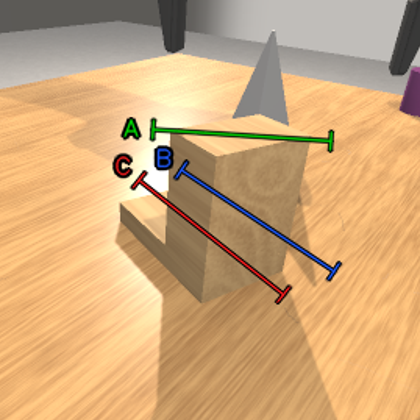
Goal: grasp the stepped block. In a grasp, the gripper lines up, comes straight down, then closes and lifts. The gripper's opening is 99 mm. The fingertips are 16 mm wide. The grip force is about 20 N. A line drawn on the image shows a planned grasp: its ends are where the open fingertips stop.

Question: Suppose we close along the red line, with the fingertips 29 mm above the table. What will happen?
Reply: It's held firmly, and lifts cleanly.
